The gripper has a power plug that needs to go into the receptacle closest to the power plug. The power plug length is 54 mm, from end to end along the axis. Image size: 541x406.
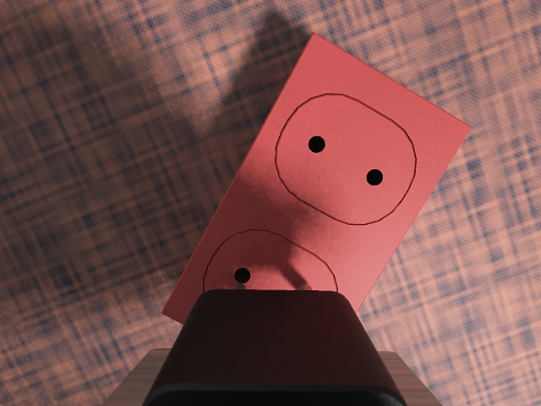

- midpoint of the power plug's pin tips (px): (272, 290)
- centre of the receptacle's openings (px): (270, 290)
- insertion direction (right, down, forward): [-0.01, -0.14, 0.99]
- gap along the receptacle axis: 1.5 mm
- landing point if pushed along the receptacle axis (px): (272, 288)
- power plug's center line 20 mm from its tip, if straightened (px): (272, 323)
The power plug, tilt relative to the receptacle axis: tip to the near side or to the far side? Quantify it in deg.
far side, 1°
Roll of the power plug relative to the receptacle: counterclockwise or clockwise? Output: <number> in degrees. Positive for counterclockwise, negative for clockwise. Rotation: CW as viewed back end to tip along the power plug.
28
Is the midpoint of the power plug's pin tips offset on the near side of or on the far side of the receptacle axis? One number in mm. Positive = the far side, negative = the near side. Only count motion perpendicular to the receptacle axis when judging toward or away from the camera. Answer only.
-0.7
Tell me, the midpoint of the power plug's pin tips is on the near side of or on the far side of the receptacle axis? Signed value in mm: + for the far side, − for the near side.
-0.7
